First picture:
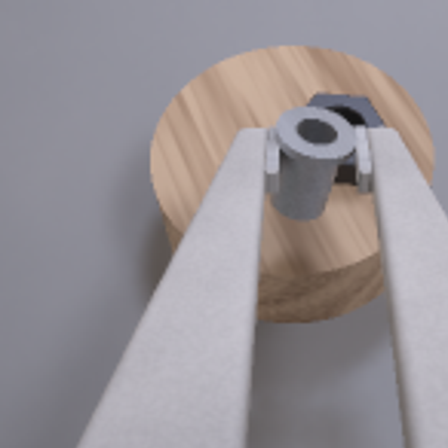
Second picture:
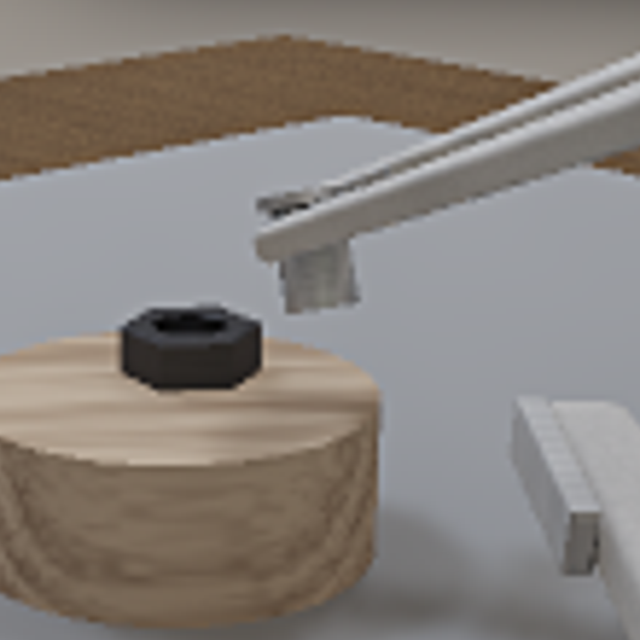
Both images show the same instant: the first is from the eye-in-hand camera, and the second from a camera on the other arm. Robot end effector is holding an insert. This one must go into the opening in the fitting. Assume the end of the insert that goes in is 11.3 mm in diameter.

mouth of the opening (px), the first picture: [338, 127]
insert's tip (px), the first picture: [297, 200]
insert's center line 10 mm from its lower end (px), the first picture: [308, 163]
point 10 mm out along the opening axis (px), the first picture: [340, 98]
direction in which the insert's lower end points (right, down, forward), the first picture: [-0.20, 0.80, 0.56]
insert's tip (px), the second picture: [323, 308]
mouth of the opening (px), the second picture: [190, 323]
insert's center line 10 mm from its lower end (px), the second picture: [312, 243]
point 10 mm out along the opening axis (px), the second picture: [191, 263]
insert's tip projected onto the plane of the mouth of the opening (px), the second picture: [322, 355]
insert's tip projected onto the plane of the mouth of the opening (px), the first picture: [298, 219]
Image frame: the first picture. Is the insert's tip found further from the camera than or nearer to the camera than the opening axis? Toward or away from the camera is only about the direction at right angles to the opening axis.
nearer
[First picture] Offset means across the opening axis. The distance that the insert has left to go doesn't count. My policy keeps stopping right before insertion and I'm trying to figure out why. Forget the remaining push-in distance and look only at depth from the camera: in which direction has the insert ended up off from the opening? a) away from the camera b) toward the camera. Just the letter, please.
b
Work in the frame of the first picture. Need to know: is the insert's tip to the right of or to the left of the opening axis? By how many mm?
8.3 mm left
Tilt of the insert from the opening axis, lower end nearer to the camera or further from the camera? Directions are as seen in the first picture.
nearer
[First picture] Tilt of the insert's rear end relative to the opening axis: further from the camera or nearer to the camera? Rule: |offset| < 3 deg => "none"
further
